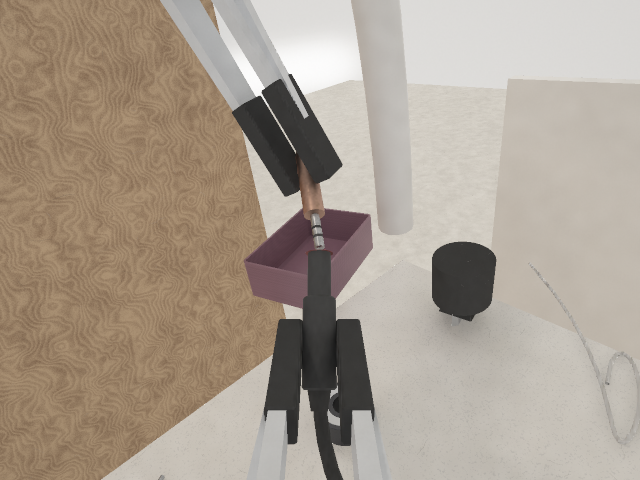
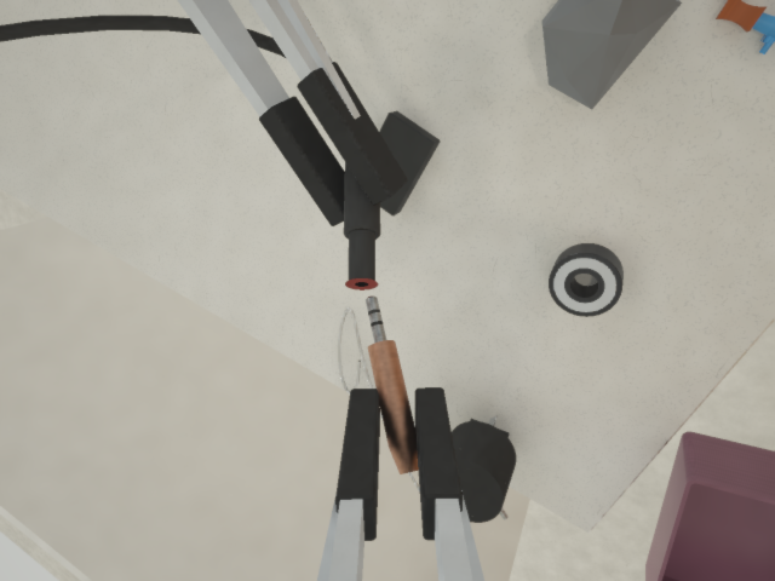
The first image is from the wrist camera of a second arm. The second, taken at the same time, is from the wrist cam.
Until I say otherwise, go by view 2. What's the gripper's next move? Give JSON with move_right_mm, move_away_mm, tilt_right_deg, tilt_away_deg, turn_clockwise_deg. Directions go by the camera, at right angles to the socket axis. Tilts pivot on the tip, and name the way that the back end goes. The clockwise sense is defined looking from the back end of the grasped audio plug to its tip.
{"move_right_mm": -2.6, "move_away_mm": -2.8, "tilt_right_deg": -12, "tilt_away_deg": 0, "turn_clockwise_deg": 0}
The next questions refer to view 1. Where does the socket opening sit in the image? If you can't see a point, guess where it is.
[319, 253]
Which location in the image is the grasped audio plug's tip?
[319, 248]
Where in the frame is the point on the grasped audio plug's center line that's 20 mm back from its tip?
[312, 201]
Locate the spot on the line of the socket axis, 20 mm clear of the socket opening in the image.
[319, 199]
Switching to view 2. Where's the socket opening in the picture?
[361, 284]
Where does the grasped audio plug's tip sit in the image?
[370, 297]
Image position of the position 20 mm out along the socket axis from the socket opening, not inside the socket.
[361, 354]
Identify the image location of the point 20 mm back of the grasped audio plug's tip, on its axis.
[386, 366]
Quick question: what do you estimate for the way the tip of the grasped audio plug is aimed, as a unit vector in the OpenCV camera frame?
[-0.21, -0.92, 0.33]
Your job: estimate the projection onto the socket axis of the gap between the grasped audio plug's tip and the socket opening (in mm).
2.9
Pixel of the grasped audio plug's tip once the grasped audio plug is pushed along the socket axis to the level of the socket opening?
[370, 287]
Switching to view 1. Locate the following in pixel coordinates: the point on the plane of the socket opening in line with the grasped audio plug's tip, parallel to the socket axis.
[319, 256]
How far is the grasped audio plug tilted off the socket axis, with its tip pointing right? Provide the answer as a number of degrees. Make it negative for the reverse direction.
8
